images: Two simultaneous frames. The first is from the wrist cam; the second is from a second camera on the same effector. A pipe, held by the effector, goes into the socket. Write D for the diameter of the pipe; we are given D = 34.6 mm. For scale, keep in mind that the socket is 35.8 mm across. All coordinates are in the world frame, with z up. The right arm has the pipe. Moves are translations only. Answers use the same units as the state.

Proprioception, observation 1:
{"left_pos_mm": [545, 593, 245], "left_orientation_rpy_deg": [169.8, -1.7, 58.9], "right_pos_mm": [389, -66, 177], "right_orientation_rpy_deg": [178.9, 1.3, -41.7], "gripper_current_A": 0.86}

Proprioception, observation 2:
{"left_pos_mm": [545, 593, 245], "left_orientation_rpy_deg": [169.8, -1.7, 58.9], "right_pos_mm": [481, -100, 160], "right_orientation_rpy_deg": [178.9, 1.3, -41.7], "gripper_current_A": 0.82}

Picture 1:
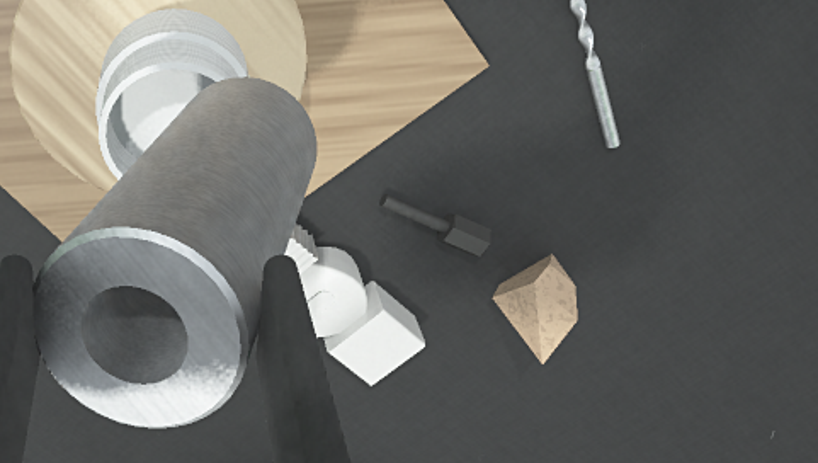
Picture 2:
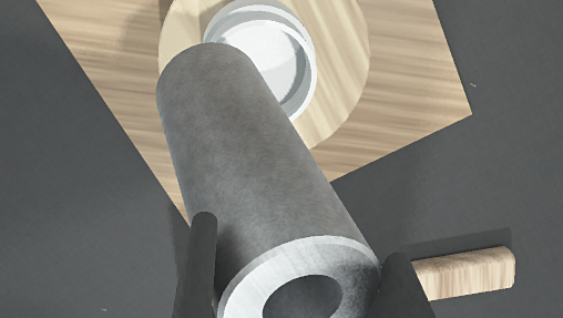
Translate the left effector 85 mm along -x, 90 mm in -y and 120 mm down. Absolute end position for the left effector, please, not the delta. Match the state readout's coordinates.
[460, 503, 125]

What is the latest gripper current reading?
0.82 A
